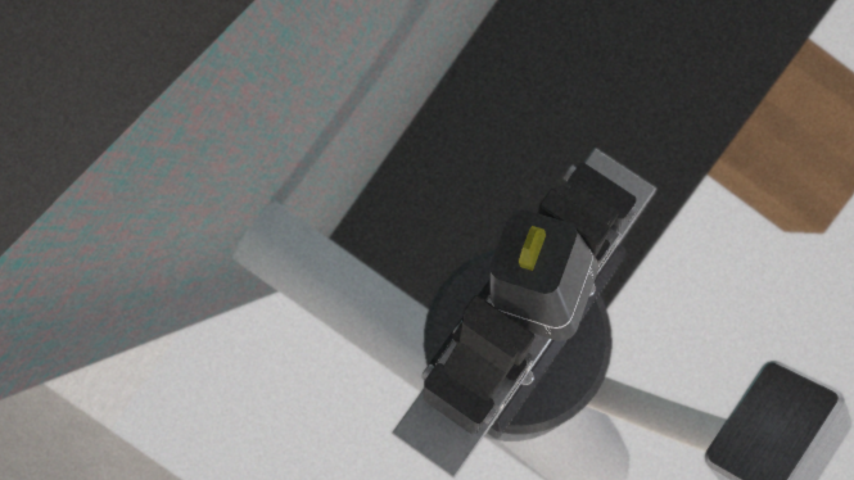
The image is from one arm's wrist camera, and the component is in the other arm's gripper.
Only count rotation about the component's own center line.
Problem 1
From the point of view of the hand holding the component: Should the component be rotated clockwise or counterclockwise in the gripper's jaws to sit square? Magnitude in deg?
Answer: 15° counterclockwise
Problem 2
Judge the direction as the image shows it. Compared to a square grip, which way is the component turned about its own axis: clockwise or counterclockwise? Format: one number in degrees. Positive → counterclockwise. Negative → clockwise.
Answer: 15
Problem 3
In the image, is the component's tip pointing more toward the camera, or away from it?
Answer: toward
